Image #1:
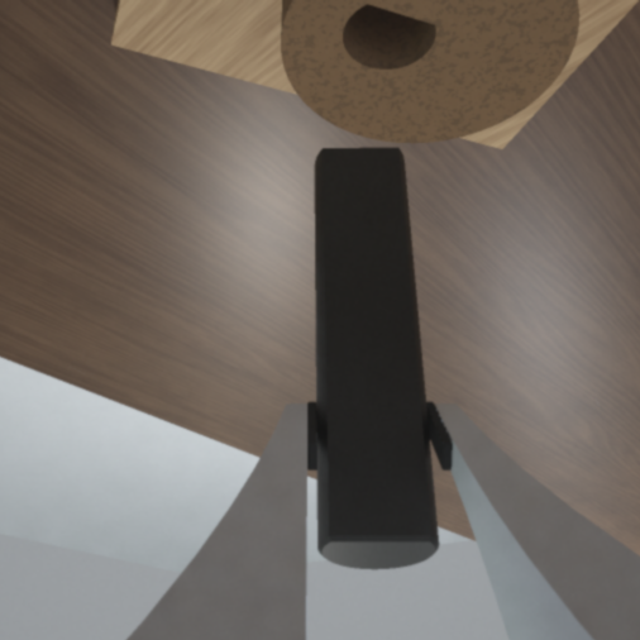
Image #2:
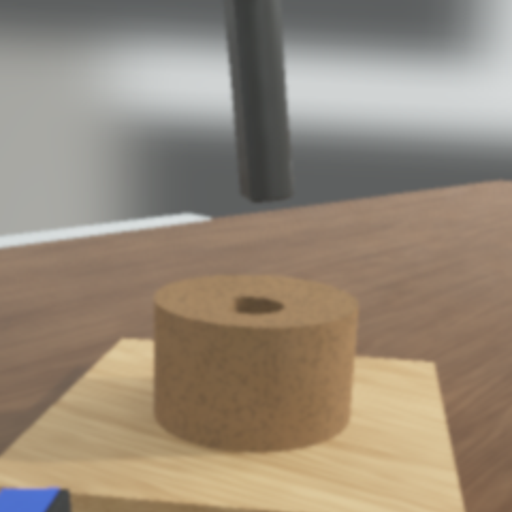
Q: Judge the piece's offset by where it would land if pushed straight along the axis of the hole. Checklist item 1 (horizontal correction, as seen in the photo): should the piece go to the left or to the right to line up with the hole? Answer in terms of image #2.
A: Left
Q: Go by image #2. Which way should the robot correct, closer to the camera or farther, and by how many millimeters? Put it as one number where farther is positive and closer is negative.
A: +7.6 mm
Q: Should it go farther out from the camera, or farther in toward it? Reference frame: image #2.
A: Farther out from the camera, 7.6 mm.
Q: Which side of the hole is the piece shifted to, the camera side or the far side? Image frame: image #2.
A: The camera side, 7.6 mm.
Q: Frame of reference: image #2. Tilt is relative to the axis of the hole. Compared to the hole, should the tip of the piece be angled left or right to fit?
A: Left.
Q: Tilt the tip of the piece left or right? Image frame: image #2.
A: Left
